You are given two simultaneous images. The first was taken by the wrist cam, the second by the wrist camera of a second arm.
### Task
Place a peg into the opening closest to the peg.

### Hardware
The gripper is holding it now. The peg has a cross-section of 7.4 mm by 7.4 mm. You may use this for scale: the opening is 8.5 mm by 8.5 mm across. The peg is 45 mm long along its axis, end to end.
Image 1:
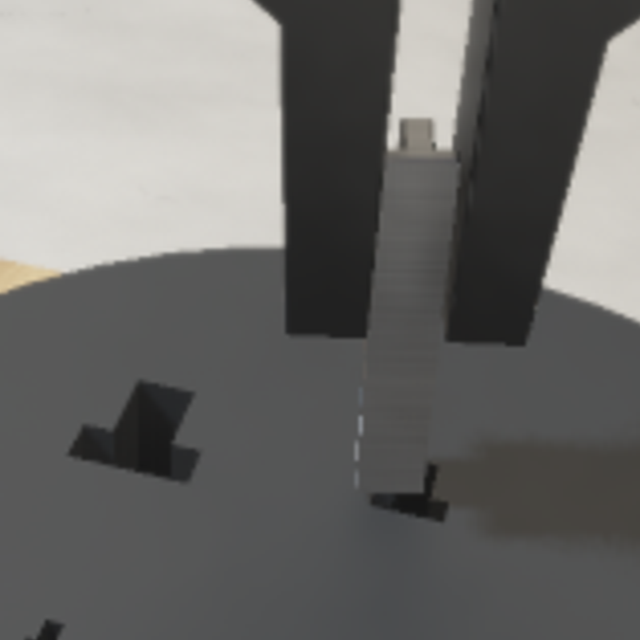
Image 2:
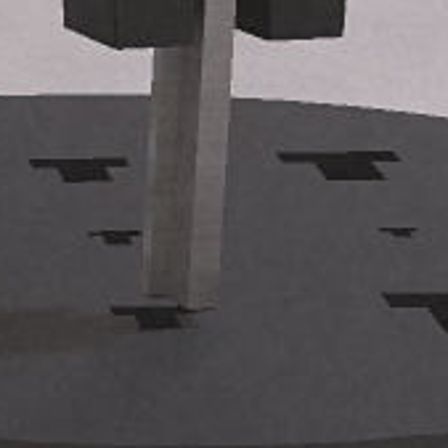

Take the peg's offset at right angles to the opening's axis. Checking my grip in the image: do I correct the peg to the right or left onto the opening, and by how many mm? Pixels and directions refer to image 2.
Left, 3 mm

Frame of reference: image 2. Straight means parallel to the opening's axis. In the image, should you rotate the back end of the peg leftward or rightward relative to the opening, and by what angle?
Leftward, 2°

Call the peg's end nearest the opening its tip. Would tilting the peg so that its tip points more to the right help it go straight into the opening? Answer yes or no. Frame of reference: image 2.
yes
